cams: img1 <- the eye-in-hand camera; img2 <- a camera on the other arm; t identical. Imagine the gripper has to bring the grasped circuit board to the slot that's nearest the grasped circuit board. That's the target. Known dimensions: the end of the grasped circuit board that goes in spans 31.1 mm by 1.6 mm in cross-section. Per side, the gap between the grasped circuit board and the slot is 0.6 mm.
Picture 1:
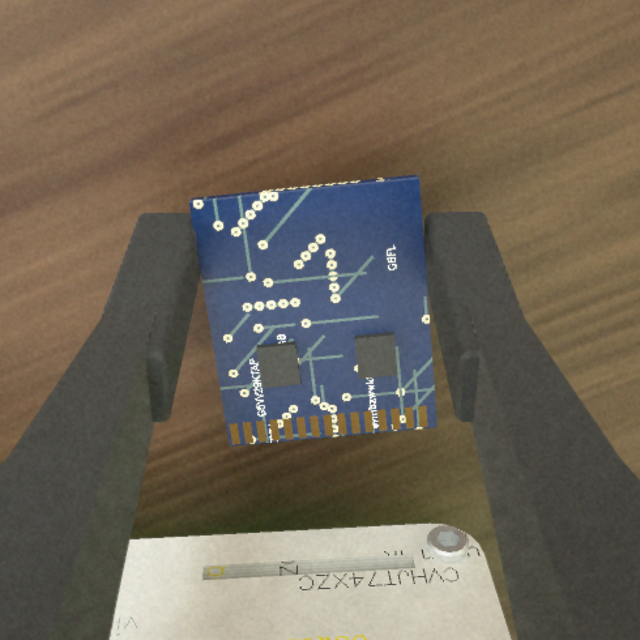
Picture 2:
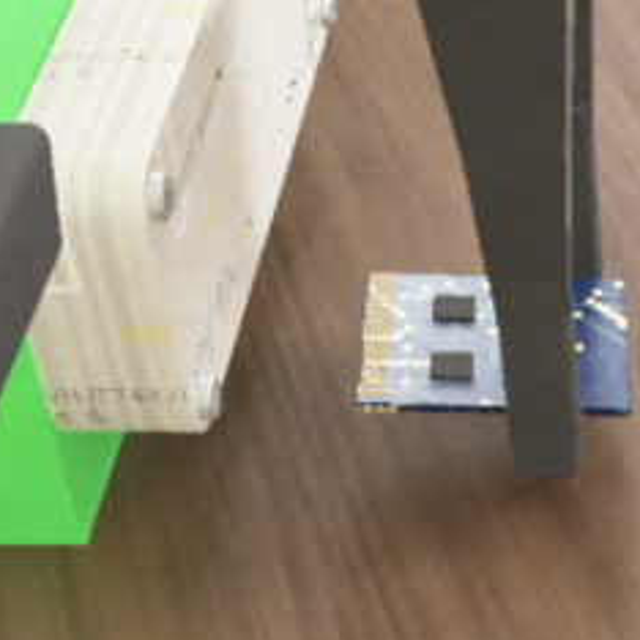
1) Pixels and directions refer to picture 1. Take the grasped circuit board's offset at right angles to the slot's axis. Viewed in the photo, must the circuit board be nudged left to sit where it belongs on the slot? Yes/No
Yes

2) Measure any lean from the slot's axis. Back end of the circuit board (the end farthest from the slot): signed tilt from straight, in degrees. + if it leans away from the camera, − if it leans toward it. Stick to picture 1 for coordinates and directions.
7°

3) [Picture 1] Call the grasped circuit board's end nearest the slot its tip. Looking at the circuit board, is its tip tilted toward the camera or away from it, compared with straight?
toward

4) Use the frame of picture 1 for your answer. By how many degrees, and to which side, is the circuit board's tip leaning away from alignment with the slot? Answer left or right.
6 degrees, right

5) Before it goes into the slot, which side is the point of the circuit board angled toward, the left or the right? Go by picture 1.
It's angled toward the right.

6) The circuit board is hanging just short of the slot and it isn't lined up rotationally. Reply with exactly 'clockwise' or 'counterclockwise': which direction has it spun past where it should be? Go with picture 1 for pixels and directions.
clockwise

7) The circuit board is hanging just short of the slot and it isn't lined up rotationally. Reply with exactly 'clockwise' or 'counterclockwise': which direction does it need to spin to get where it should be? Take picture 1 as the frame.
counterclockwise

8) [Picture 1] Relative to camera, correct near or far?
Near

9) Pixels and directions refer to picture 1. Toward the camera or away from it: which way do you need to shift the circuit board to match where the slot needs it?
Toward

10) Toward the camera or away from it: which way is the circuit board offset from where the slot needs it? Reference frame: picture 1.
Away
